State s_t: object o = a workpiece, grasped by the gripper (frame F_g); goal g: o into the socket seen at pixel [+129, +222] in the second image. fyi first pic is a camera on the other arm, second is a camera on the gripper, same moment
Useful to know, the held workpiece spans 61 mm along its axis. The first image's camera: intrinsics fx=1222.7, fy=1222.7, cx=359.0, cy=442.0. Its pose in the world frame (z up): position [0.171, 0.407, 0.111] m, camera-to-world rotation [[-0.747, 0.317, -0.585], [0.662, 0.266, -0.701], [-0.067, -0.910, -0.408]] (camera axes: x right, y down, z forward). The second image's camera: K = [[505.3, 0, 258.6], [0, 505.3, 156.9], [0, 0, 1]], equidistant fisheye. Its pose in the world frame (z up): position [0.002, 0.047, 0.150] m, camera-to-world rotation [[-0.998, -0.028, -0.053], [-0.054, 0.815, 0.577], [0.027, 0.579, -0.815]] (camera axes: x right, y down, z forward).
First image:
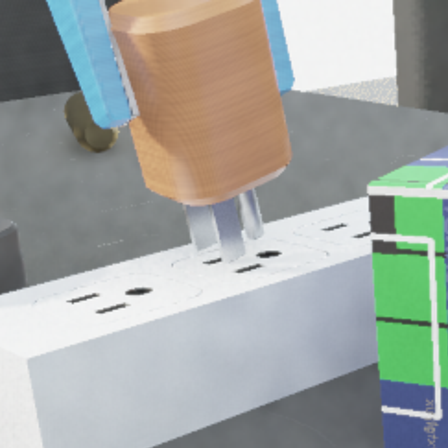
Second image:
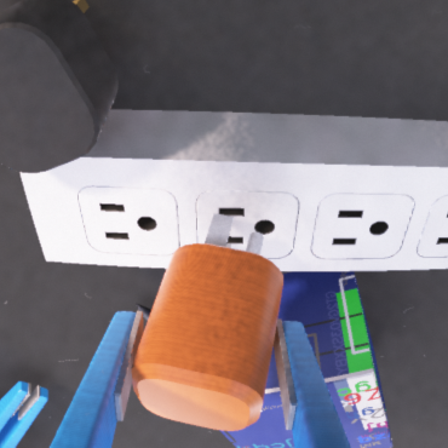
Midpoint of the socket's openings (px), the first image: x=117, y=297
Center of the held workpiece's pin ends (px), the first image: x=237, y=245
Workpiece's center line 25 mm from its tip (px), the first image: x=214, y=150
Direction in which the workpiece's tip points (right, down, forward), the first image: [0.16, 0.82, 0.55]
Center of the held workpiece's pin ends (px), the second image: x=238, y=232
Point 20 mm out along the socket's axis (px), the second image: x=119, y=267
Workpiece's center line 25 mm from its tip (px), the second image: x=222, y=294
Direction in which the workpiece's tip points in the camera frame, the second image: [0.16, -0.61, 0.78]
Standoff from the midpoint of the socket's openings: 4.1 mm
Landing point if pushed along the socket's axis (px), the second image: x=238, y=224
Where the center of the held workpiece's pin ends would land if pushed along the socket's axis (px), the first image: x=238, y=261

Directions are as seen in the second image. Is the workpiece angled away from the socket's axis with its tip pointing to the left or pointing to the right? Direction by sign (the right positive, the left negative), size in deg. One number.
10

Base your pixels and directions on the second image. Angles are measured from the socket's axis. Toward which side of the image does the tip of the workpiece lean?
Right

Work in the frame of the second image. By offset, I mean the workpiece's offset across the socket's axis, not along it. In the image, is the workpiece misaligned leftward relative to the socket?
No

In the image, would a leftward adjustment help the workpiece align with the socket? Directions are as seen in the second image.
Yes

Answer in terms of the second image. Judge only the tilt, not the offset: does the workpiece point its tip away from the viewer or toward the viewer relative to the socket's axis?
Toward

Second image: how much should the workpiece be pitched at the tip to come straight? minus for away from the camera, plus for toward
-5°

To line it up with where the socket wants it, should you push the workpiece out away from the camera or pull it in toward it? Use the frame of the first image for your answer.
Pull in

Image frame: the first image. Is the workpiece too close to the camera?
No.
